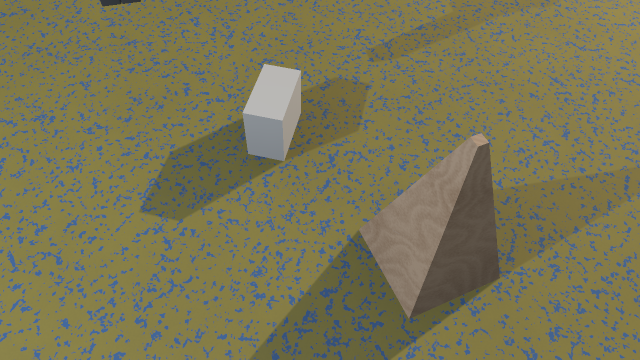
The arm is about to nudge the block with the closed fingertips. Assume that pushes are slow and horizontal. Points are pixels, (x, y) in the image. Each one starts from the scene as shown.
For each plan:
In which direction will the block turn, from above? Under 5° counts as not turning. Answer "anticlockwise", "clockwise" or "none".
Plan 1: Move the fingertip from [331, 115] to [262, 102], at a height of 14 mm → anticlockwise
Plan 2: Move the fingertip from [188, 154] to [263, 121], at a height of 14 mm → anticlockwise
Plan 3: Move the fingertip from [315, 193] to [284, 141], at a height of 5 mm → clockwise
